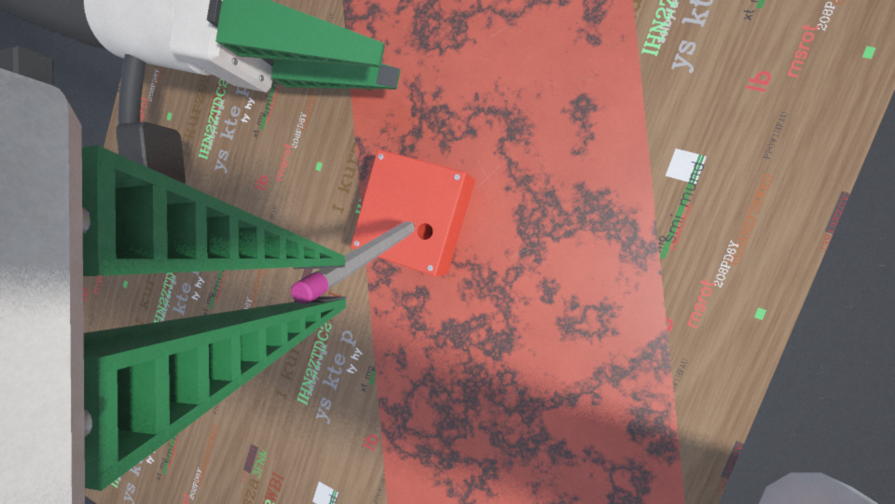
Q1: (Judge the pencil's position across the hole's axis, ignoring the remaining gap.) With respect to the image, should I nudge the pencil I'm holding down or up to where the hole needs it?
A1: down
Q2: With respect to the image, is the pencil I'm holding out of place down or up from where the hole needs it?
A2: up
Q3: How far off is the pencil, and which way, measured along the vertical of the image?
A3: 5 mm toward the top
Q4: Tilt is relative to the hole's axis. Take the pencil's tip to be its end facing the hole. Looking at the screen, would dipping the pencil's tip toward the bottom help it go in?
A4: Yes
